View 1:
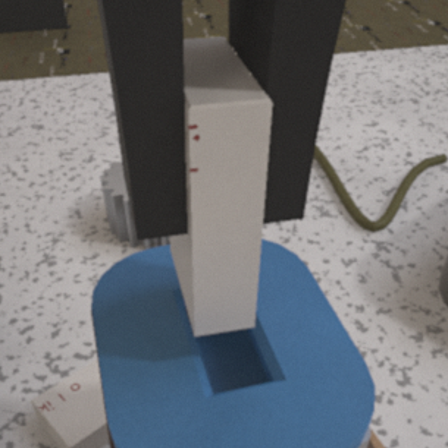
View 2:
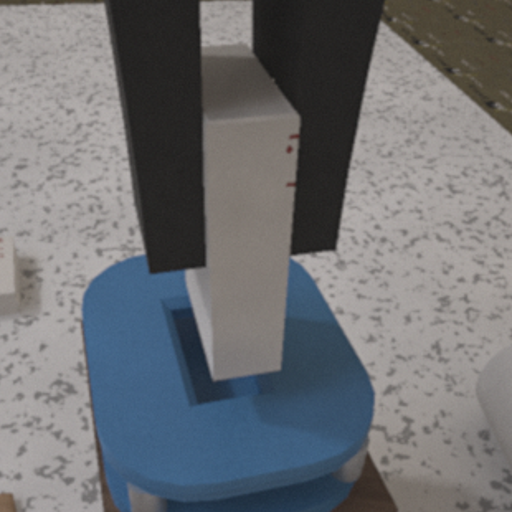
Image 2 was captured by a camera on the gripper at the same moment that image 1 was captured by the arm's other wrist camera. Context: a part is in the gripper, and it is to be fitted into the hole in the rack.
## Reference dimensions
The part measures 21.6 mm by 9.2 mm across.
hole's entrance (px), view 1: [224, 331]
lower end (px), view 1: [209, 286]
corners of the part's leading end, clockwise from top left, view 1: [170, 251], [221, 244], [254, 328], [194, 338]
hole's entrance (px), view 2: [213, 341]
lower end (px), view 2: [229, 325]
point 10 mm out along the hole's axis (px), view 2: [213, 291]
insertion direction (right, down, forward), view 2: [-0.02, 0.73, 0.68]
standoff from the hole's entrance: 0.67 cm
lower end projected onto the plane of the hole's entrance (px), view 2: [228, 358]
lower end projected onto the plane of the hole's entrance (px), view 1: [210, 316]
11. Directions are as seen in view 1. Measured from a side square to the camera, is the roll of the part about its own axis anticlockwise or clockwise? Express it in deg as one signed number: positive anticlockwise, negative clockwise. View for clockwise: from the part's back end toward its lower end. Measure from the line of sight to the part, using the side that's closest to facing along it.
12
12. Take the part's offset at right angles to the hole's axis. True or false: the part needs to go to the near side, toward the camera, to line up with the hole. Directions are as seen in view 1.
True
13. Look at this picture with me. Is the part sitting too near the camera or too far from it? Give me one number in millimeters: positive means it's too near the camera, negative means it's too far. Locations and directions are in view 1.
-3.7 mm
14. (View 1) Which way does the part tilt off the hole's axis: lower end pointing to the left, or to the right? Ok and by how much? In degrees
1° left
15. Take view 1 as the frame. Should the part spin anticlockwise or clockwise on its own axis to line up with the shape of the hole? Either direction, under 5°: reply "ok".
ok
